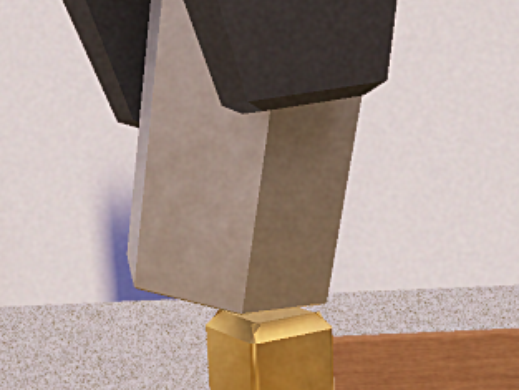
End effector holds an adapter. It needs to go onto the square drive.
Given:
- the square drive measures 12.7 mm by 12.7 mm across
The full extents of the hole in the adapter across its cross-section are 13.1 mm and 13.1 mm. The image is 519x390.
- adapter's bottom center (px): [224, 280]
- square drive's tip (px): [267, 311]
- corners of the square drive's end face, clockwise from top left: [213, 310], [279, 298], [323, 312], [254, 325]
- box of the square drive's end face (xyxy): [213, 298, 323, 325]
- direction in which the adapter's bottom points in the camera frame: [-0.15, 0.92, 0.36]
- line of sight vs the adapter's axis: 74°
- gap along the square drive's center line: 0.39 cm
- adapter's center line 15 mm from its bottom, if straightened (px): [218, 164]
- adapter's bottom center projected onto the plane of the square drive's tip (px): [225, 309]
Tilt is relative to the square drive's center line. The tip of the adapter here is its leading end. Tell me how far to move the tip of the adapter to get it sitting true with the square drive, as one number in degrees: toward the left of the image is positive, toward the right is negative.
-10°
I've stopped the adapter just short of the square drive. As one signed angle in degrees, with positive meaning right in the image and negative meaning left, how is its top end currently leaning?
10°
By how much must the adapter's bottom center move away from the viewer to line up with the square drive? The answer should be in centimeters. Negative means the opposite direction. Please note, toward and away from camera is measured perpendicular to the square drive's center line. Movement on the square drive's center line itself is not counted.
-0.22
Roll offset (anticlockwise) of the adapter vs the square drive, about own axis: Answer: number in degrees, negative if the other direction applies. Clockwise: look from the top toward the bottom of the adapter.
9
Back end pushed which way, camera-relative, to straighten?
Away from the camera.
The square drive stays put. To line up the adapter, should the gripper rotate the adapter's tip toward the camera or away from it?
Rotate the tip 4° toward the camera.
